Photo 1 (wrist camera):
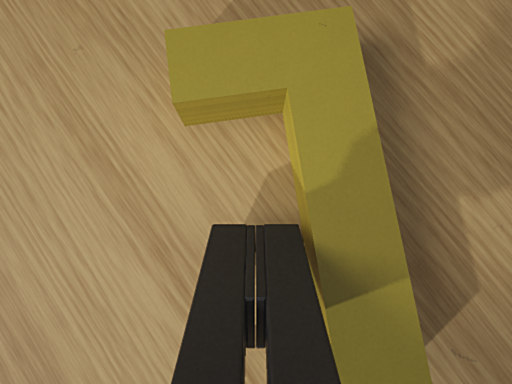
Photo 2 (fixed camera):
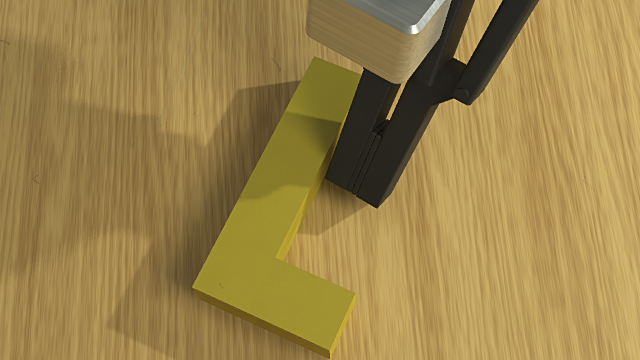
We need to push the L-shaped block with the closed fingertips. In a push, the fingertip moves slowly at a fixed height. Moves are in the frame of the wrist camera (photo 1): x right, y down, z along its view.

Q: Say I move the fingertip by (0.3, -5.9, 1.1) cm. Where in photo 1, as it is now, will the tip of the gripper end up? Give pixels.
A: (265, 54)

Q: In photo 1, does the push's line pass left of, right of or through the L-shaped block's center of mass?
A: Left of it

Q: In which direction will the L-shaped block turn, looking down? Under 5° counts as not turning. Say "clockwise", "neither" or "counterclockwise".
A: clockwise

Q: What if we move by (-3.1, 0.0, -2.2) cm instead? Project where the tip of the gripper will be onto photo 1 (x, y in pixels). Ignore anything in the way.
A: (118, 262)

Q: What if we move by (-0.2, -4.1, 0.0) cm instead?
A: (247, 102)
